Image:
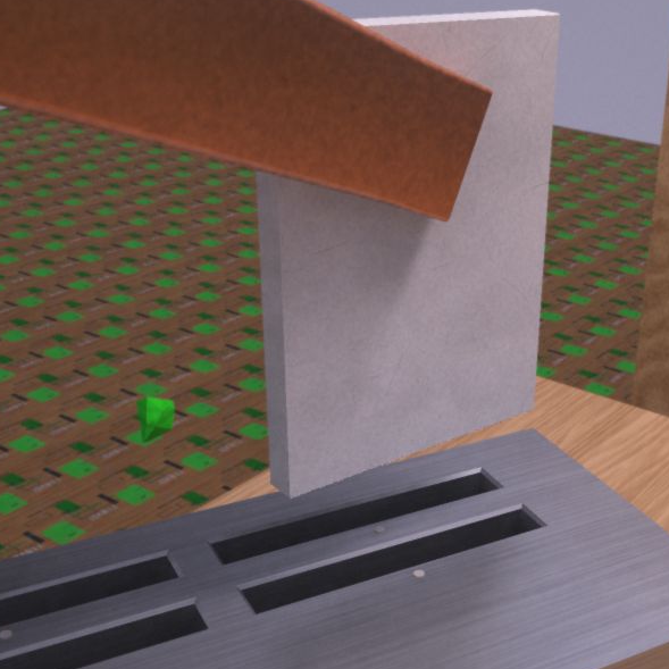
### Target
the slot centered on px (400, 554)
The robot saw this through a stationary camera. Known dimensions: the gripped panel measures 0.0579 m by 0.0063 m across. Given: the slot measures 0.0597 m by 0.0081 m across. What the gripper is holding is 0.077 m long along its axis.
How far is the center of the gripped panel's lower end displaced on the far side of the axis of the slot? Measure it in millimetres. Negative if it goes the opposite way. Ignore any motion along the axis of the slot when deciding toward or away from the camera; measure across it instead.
+9.8

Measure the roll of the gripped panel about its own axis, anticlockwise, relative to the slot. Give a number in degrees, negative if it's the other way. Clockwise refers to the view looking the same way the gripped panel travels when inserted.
+10

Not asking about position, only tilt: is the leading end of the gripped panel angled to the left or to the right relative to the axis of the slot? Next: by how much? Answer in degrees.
0°

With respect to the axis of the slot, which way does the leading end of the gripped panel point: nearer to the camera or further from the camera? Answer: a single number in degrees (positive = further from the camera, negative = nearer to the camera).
-1
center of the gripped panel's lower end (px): (412, 444)
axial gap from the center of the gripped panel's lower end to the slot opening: 18.2 mm
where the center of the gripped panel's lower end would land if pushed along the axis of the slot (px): (410, 525)
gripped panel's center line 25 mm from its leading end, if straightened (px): (414, 323)
